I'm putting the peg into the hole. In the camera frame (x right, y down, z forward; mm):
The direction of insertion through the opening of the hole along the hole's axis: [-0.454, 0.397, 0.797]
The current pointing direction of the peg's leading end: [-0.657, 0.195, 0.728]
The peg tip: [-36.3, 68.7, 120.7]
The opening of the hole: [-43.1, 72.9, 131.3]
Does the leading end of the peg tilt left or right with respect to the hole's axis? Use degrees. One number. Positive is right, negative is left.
-14
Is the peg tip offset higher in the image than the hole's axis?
no
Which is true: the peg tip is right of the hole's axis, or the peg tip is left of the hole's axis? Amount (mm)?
right, 0.8 mm
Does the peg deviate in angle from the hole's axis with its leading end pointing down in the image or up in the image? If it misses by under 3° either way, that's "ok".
up
